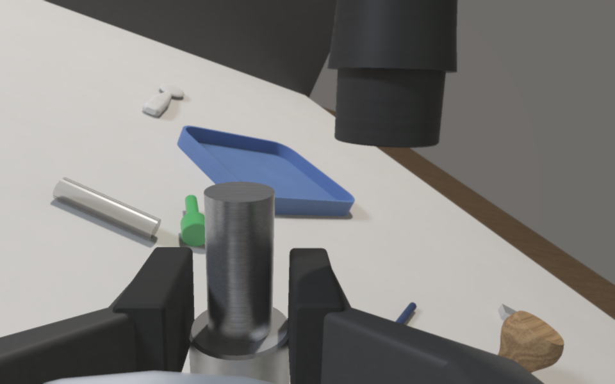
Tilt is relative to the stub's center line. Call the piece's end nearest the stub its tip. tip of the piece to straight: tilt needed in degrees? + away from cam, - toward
+4°

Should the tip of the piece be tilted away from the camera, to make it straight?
Yes

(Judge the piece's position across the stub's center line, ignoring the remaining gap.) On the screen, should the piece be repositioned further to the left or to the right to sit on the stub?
It should be repositioned further to the left.

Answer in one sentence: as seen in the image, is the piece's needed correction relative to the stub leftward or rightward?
Its needed correction is leftward.
